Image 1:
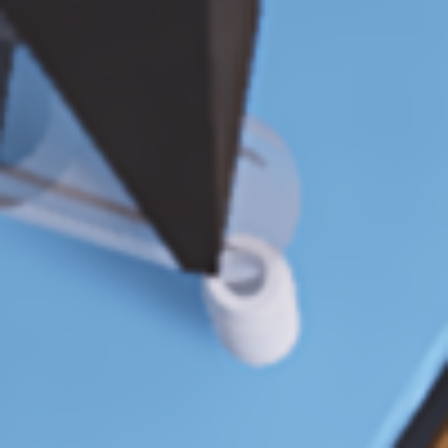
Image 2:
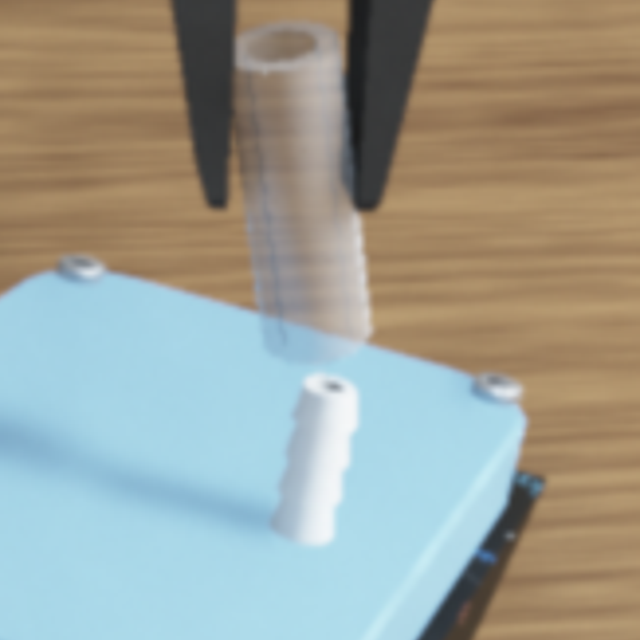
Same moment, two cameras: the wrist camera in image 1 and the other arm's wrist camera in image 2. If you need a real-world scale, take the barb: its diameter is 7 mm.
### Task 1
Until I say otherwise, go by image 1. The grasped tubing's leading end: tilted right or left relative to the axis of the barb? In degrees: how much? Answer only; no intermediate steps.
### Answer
right, 19 degrees

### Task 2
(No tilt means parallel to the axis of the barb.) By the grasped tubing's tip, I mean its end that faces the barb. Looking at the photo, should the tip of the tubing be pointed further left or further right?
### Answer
It should be pointed further left.

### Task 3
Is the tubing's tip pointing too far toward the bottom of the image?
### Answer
No

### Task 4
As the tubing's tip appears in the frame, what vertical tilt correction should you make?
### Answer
Tip tilted down

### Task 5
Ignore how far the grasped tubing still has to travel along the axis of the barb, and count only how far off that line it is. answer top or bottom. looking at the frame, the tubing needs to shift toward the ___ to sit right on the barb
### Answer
bottom
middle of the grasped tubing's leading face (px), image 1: (227, 196)
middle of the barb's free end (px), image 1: (243, 273)
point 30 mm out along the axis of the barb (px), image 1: (215, 161)
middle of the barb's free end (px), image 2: (329, 386)
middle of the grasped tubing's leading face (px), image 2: (316, 337)
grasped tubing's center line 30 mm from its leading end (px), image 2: (286, 87)
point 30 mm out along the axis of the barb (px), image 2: (384, 120)
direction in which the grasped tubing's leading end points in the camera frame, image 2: [0.14, 0.84, 0.53]
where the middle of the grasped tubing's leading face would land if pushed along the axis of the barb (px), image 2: (310, 368)
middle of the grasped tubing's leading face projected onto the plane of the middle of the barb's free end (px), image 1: (230, 209)

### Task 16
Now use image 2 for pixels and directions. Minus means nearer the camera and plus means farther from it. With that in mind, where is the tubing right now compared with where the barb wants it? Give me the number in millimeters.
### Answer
+4 mm

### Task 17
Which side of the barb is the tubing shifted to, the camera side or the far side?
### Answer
The far side, 4 mm.
